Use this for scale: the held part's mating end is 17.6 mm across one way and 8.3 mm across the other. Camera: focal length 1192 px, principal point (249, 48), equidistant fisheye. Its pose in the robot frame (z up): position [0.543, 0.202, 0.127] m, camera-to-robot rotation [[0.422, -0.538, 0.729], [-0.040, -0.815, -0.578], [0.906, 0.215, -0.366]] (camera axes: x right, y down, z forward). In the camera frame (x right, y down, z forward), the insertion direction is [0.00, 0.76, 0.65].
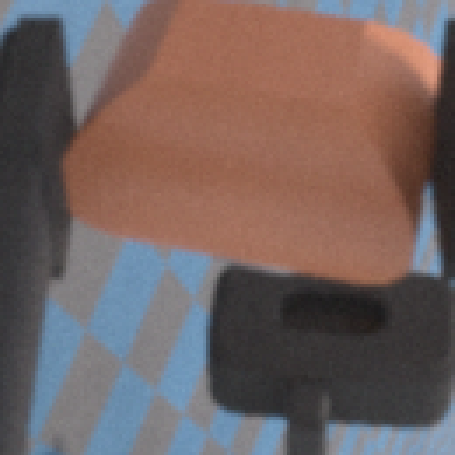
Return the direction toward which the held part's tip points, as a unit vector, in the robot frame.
[0.07, -1.00, -0.07]

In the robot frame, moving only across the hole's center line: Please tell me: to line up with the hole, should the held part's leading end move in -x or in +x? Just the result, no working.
+x

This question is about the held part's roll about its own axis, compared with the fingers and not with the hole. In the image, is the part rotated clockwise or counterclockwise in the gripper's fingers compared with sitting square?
clockwise

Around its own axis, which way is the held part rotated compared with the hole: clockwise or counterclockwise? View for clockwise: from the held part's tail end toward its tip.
Clockwise

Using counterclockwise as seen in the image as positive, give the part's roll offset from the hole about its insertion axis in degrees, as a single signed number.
-7

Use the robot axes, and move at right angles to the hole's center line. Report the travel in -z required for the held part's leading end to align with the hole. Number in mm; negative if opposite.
-8.1

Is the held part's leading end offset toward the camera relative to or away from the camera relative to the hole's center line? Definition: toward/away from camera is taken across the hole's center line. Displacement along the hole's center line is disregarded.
Toward

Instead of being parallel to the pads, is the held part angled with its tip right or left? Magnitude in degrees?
0°

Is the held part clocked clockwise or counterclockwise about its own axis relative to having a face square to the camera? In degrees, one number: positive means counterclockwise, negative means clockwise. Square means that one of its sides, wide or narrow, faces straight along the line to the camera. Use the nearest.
-13

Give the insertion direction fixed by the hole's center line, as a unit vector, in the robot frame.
[0.07, -0.99, -0.07]

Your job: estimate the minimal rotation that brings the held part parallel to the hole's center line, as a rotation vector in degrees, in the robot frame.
[0, 0, 0]
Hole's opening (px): (332, 309)
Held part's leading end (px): (259, 247)
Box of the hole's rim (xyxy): [278, 286, 385, 332]
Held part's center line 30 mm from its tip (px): (260, 95)
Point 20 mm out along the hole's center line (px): (338, 231)
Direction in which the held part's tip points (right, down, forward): [0.00, 0.76, 0.65]
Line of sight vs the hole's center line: 37°
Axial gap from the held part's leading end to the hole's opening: 24.8 mm
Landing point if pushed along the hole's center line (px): (258, 344)
